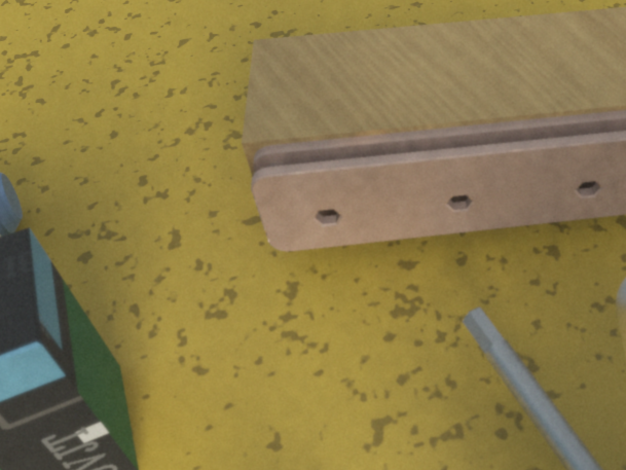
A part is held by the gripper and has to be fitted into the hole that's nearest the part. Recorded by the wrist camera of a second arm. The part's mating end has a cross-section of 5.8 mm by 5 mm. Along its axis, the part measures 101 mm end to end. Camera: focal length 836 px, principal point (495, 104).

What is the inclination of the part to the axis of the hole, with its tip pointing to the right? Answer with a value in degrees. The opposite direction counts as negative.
-26

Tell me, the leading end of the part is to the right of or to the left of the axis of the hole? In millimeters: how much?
0.4 mm left

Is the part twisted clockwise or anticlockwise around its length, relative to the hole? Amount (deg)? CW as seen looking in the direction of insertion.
12 deg clockwise

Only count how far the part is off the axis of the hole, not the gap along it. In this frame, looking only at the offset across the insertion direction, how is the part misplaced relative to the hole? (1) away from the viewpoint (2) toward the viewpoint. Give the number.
1

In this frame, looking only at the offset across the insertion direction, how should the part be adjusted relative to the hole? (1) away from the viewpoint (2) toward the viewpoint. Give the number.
2

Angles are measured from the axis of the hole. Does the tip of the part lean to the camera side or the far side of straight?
It leans to the camera side, by 2°.

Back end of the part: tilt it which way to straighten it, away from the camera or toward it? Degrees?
Toward the camera, 2°
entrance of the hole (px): (460, 203)
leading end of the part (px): (472, 315)
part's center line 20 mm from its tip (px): (523, 385)
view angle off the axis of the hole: 51 deg
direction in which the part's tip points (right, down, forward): [-0.55, -0.59, 0.59]
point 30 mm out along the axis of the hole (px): (473, 307)
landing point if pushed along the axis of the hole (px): (458, 207)
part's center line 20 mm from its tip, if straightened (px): (482, 399)
